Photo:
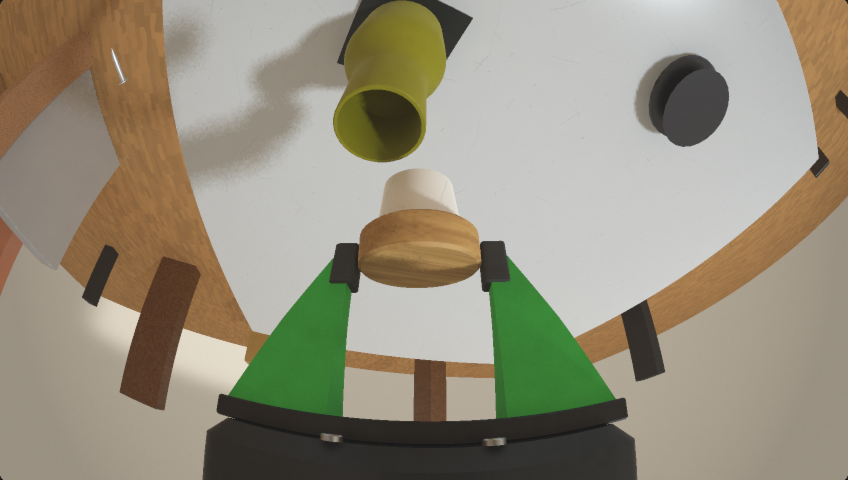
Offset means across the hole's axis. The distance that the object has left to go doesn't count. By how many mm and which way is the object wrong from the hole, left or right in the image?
16.0 mm right

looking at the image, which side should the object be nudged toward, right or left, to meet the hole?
left

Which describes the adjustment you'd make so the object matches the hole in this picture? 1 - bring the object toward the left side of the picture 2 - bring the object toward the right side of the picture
1

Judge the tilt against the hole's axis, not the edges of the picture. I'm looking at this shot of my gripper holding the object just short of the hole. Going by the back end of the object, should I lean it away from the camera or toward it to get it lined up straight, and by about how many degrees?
Toward the camera, 9.6°

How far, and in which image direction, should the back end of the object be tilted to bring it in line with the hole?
3.2° to the left

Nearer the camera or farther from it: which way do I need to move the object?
Nearer the camera.

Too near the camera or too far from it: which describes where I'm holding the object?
Too far from it.

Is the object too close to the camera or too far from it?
Too far
